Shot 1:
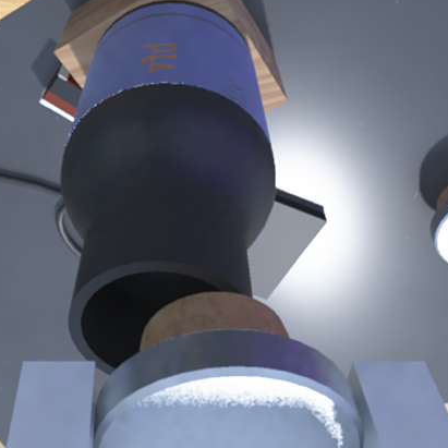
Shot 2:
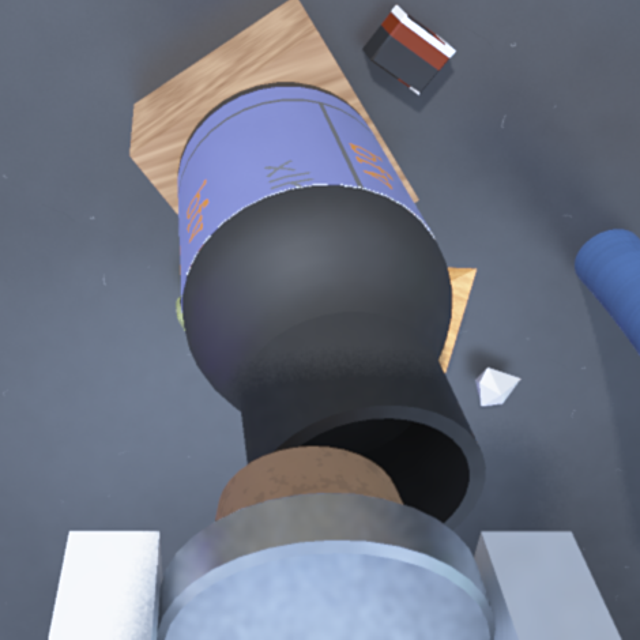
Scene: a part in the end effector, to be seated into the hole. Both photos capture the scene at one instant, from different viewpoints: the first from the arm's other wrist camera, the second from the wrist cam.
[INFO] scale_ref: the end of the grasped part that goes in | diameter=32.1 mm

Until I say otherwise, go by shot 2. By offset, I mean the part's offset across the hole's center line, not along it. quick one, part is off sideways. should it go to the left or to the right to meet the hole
to the right

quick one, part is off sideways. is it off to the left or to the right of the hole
to the left

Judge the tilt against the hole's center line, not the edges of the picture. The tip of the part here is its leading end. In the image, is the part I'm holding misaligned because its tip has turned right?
Yes

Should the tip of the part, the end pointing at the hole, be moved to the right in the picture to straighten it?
No
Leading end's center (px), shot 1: x=213, y=342
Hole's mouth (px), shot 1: x=161, y=329
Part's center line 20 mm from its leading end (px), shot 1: x=225, y=441
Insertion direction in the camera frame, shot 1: [0.06, -0.52, 0.85]
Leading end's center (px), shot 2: x=307, y=509
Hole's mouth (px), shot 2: x=368, y=492
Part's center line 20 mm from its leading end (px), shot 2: x=322, y=632
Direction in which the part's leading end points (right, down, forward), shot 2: [0.00, -0.52, 0.85]
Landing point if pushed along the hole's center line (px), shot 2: x=304, y=496
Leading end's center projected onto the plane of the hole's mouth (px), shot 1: x=213, y=331

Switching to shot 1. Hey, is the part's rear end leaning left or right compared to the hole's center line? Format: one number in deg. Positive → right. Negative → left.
4

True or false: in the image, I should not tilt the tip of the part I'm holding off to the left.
True
